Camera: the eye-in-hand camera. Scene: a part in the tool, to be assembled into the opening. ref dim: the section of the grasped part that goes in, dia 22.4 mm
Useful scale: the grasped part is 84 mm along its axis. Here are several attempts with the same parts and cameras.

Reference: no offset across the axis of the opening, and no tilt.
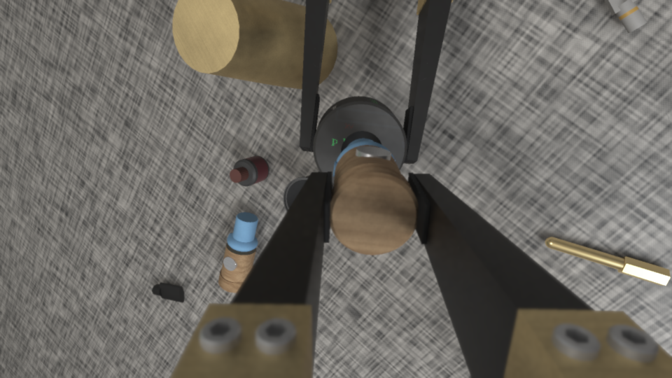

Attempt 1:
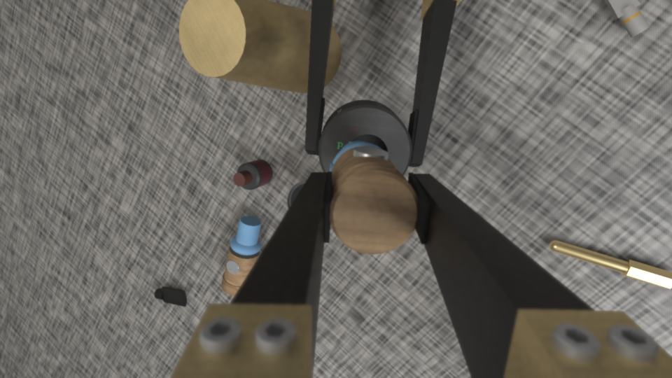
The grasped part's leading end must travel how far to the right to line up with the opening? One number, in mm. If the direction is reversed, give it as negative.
6.5

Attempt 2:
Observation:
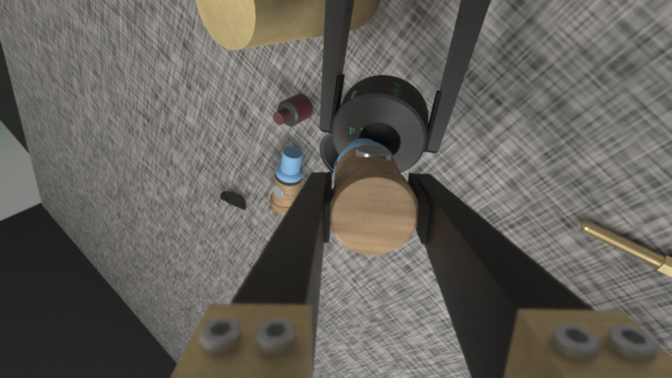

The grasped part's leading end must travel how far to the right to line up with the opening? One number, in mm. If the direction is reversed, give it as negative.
6.8

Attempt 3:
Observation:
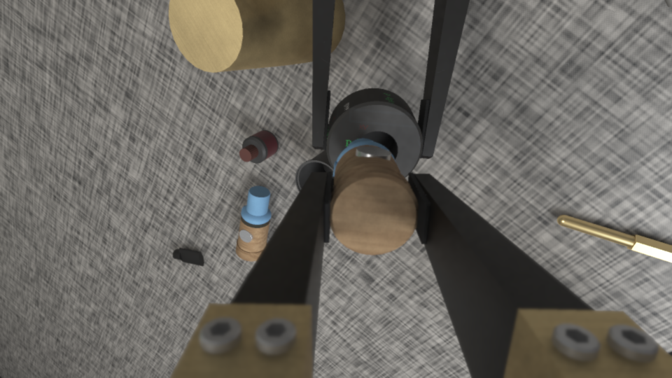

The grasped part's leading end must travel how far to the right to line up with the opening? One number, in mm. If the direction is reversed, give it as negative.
8.4

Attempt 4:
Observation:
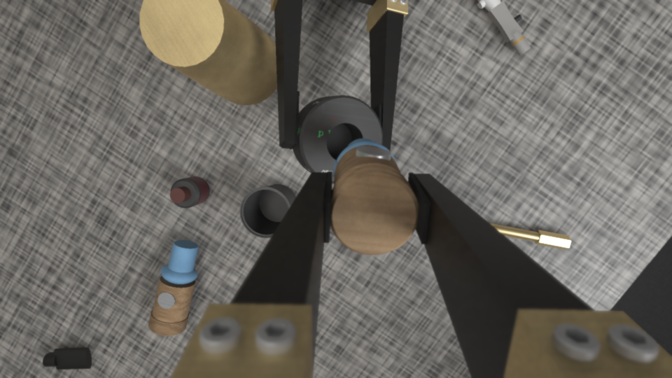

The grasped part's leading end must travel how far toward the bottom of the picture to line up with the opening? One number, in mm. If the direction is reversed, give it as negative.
-5.3
